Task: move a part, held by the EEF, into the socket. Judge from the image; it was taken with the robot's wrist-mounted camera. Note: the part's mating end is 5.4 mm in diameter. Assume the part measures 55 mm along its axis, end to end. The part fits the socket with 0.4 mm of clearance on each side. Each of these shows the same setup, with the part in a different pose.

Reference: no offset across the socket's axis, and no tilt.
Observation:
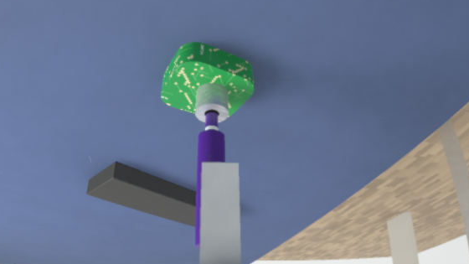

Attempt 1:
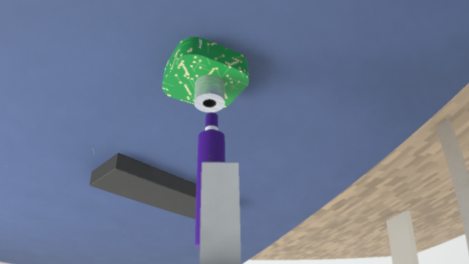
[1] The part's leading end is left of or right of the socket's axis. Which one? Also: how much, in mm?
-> right, 1.1 mm
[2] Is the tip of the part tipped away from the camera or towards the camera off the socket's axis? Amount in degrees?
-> 0°
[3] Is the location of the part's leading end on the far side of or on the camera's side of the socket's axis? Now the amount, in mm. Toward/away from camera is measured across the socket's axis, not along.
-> camera's side, 5.6 mm
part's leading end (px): (211, 115)
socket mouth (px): (209, 103)

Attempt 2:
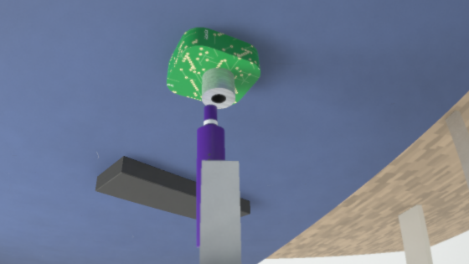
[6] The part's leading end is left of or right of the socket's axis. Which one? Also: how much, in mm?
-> left, 3.3 mm
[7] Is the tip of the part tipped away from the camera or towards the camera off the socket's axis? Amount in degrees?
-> towards, 9°
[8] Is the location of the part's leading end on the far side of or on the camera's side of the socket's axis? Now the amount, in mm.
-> camera's side, 1.3 mm
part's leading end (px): (210, 107)
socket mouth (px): (218, 98)

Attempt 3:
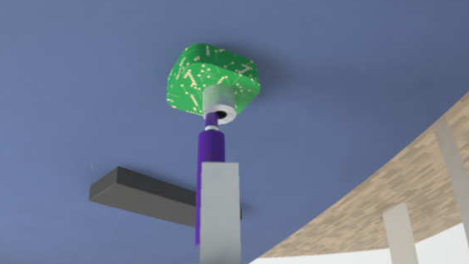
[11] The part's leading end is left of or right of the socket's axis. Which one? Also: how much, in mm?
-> left, 3.3 mm
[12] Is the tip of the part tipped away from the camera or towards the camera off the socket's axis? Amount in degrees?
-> 0°
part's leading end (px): (211, 115)
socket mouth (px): (219, 115)

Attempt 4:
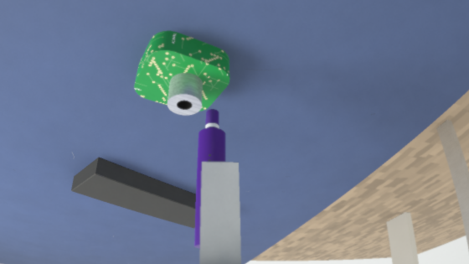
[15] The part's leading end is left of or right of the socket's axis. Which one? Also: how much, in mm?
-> right, 11.5 mm
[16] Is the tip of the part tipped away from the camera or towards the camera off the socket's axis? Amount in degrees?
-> towards, 3°
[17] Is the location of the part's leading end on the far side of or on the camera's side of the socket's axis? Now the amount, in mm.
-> far side, 3.7 mm
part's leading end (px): (212, 112)
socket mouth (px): (184, 105)

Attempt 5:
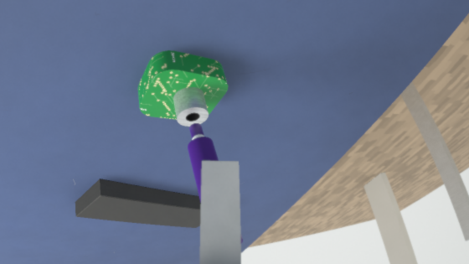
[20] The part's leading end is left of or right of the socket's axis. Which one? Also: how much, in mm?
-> right, 0.2 mm
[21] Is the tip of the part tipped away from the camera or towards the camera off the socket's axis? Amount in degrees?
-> away, 9°
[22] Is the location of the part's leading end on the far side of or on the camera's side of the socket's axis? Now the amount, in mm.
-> far side, 1.3 mm
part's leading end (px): (195, 127)
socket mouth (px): (192, 117)

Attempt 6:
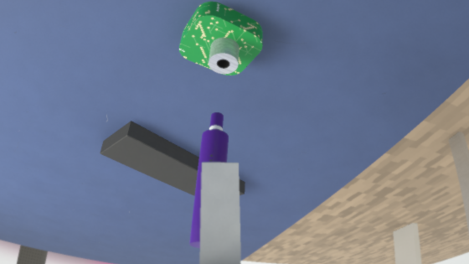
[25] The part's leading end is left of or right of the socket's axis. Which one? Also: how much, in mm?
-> left, 0.4 mm
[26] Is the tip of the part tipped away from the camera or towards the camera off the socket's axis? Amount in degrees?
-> 0°
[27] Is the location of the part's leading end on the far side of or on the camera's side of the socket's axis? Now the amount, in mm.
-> far side, 1.2 mm
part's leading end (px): (217, 115)
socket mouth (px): (223, 63)

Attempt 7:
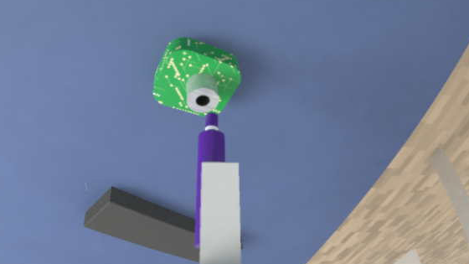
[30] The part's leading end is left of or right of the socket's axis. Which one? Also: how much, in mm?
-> right, 3.2 mm
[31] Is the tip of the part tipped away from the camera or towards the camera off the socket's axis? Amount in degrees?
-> towards, 12°
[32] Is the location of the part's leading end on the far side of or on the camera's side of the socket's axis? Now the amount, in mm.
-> far side, 1.4 mm
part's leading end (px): (211, 115)
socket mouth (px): (202, 100)
